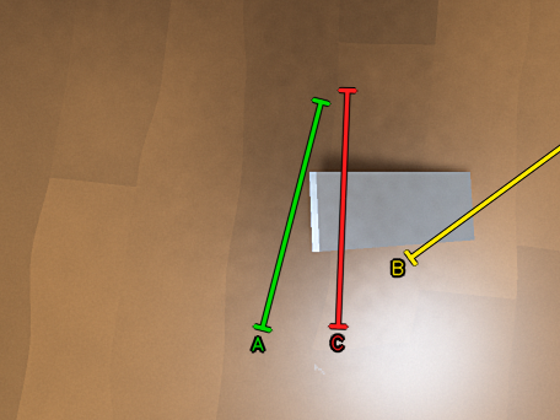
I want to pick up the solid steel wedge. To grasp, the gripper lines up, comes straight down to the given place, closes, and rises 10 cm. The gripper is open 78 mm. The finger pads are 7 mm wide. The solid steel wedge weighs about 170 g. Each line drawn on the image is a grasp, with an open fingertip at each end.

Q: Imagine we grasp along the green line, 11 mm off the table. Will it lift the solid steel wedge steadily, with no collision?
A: No
